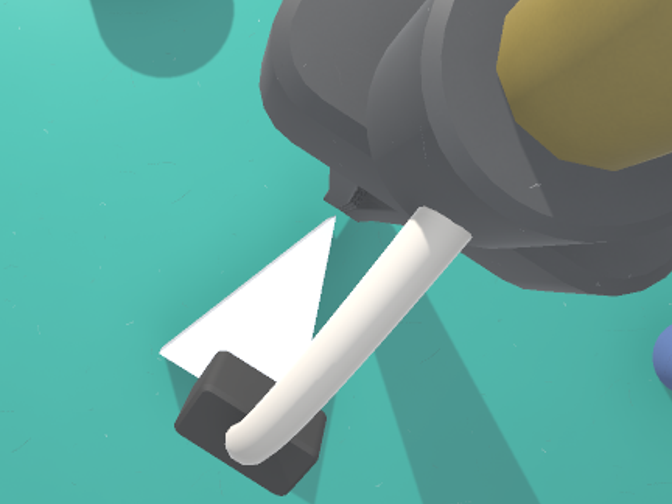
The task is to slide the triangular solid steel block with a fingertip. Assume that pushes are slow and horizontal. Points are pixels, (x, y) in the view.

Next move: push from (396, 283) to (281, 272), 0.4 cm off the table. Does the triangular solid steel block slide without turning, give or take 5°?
No.
